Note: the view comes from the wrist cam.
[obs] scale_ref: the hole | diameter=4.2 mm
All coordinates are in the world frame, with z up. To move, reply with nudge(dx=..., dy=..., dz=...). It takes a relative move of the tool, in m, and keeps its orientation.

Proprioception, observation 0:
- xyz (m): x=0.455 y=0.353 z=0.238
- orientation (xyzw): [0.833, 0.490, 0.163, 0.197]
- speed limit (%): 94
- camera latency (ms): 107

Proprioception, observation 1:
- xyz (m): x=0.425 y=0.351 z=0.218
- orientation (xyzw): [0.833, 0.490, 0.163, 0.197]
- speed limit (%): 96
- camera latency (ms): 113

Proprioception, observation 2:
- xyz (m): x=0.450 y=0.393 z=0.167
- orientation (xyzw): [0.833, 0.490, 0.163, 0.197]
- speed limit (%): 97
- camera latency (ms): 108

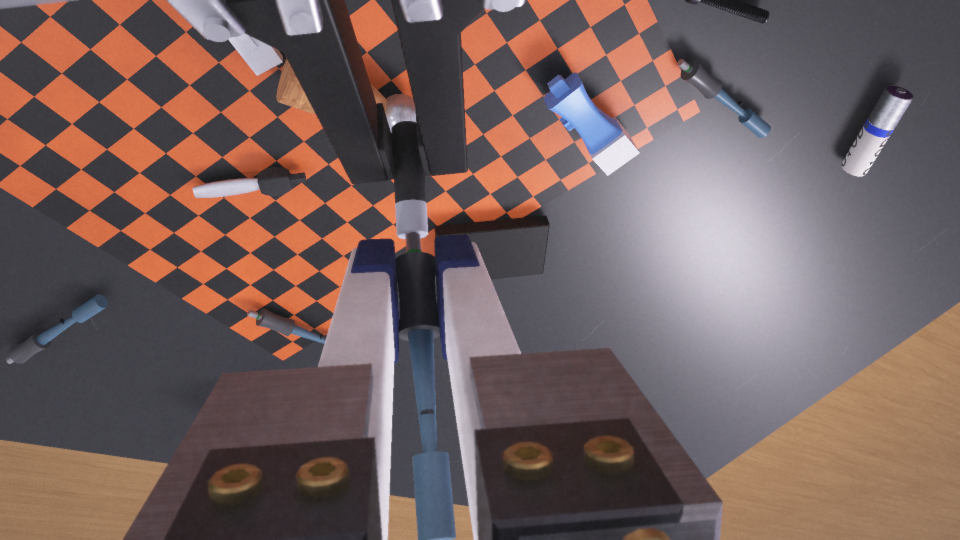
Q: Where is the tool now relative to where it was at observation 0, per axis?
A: x=-0.005 y=0.040 z=-0.071

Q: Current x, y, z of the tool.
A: x=0.450 y=0.393 z=0.167

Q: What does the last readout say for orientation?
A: [0.833, 0.490, 0.163, 0.197]
